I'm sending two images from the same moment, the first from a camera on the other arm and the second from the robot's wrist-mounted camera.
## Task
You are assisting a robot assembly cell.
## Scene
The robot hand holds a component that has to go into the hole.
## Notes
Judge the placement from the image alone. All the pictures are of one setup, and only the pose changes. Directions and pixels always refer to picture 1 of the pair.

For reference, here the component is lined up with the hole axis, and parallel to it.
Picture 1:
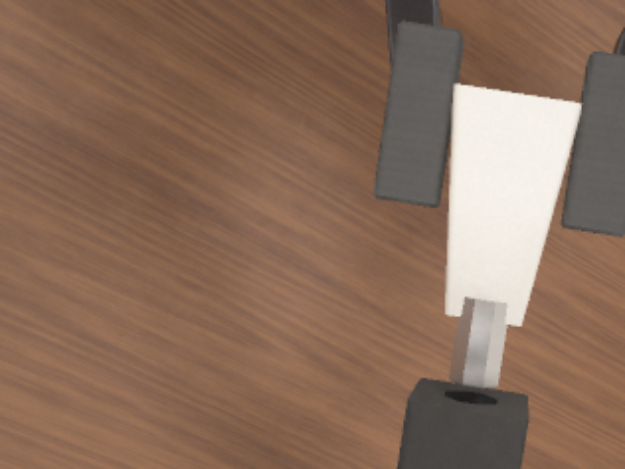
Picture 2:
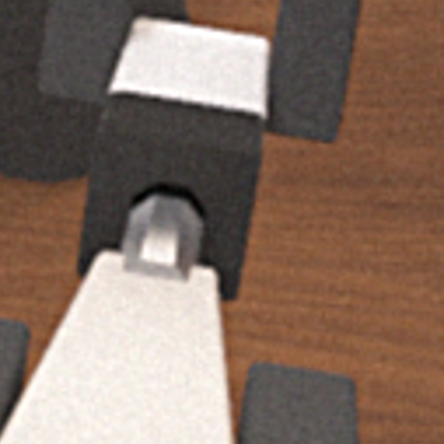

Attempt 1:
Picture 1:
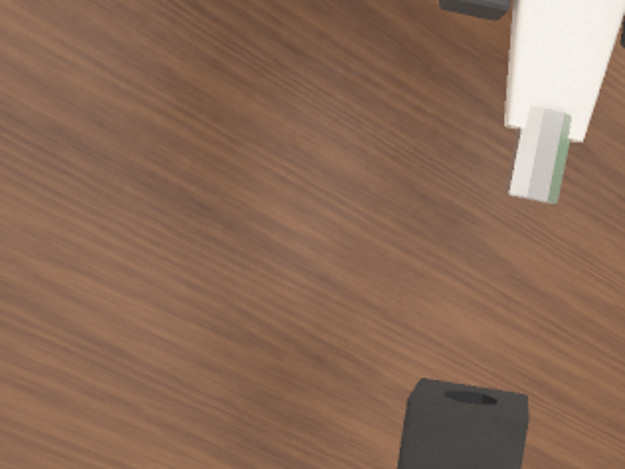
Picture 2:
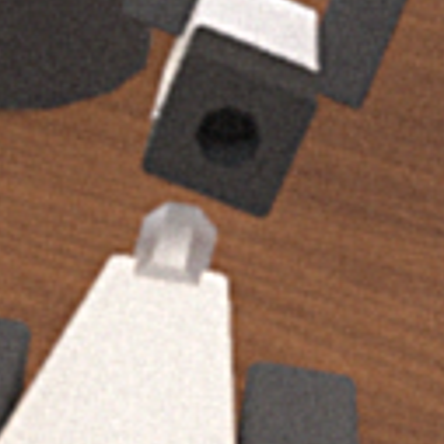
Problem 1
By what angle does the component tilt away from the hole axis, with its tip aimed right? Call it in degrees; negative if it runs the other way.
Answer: -2.1

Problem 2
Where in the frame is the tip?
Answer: [530, 199]

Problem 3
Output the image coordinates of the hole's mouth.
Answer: [471, 397]

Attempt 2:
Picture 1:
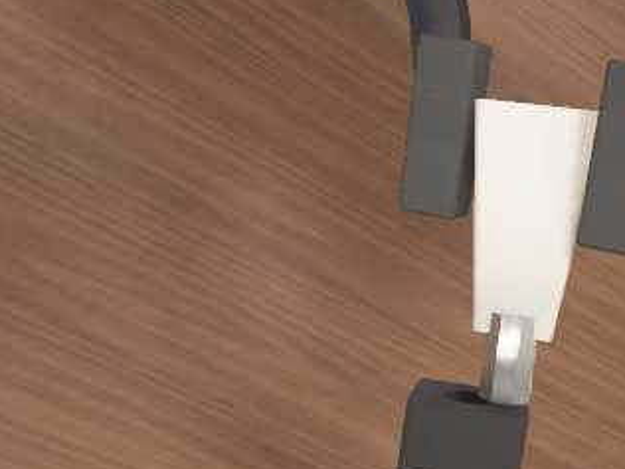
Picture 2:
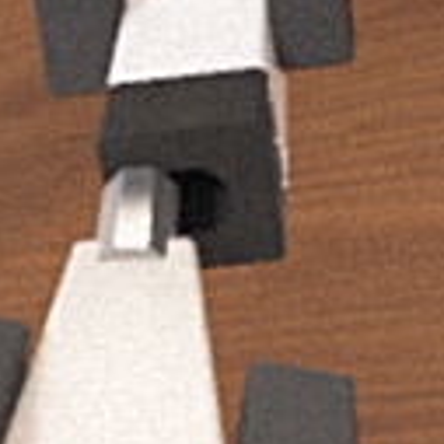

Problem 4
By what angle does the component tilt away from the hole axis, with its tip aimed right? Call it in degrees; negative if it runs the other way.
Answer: 1.7

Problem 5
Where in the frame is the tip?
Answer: [504, 398]

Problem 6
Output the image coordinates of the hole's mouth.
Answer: [471, 397]

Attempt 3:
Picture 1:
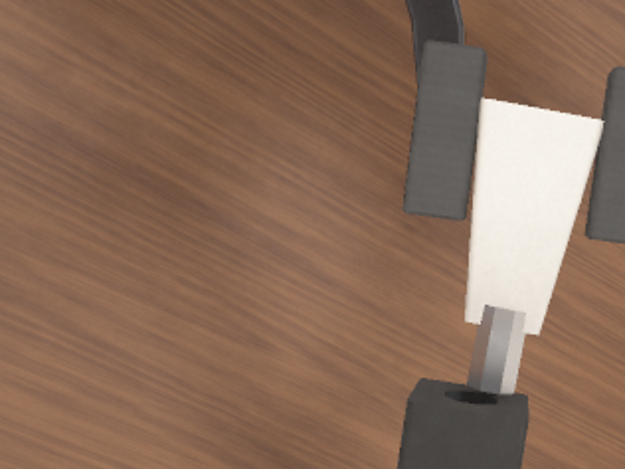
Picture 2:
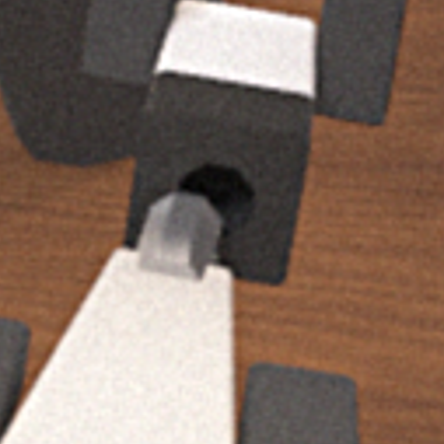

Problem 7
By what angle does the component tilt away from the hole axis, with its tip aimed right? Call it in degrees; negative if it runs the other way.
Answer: -1.7

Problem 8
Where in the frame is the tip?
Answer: [490, 388]

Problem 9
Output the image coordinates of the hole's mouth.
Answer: [471, 397]

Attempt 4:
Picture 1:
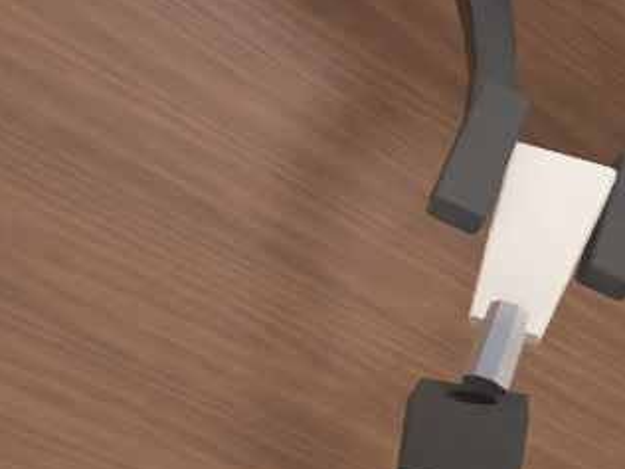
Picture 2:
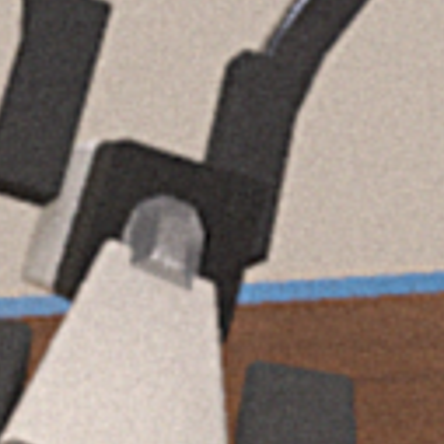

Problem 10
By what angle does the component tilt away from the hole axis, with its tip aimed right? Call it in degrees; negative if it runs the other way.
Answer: -10.3

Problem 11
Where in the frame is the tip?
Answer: [483, 386]

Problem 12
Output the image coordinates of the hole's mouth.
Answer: [471, 397]
